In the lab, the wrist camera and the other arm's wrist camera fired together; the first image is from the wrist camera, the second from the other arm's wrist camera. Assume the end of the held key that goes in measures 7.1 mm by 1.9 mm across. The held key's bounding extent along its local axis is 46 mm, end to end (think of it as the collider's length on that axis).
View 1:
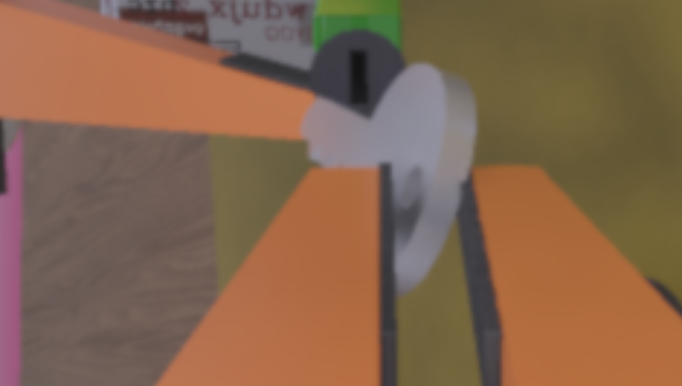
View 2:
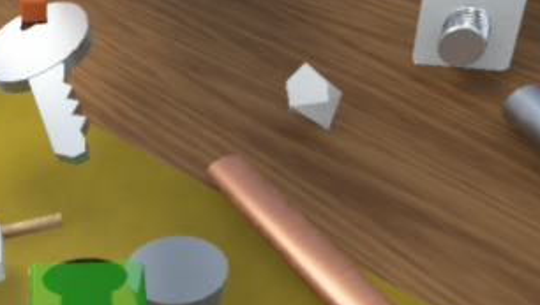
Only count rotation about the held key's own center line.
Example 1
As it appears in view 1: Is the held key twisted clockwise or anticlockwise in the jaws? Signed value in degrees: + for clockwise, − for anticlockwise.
21
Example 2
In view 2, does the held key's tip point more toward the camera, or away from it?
Toward
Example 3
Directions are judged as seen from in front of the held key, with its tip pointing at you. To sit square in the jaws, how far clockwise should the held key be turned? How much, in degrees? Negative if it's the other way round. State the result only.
21
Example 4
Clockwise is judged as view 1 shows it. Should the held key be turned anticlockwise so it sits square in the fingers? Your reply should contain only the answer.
Yes
